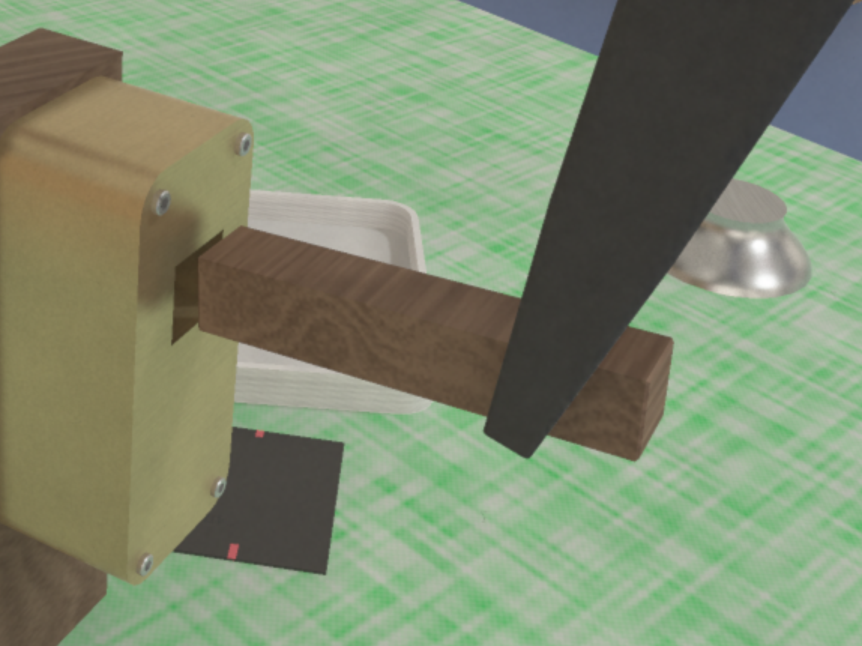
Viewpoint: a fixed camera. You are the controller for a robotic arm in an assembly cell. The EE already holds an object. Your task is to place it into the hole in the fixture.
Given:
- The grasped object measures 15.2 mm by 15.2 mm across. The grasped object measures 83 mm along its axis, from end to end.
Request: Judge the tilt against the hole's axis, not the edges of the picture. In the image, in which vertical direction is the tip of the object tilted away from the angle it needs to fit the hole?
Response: Down
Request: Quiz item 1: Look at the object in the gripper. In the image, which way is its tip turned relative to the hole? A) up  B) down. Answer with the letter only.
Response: B
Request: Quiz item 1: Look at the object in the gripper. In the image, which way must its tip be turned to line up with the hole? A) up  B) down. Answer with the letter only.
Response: A
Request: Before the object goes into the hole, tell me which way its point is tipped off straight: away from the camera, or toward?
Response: Away
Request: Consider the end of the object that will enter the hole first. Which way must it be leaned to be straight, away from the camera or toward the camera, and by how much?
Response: Toward the camera, 3°
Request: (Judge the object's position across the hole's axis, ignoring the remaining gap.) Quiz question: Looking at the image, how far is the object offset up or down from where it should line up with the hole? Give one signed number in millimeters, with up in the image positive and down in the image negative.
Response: +3.1 mm
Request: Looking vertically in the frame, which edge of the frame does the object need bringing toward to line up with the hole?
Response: The bottom edge
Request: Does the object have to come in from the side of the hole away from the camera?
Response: No
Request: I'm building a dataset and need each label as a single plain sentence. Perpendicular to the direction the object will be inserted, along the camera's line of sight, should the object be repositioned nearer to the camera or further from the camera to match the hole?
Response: It should be repositioned further from the camera.
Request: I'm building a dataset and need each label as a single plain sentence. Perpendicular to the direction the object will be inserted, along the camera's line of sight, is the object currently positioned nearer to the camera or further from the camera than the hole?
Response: It is positioned nearer to the camera.
